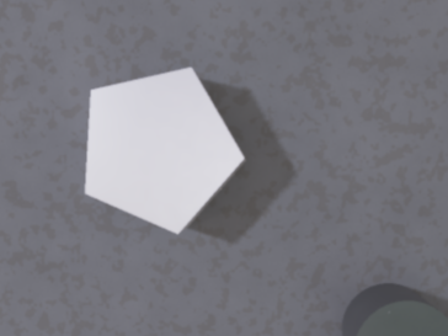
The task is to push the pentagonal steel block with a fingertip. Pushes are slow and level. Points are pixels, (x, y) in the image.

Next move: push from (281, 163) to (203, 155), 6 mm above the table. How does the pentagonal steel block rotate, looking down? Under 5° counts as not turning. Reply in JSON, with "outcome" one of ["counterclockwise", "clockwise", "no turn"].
{"outcome": "no turn"}
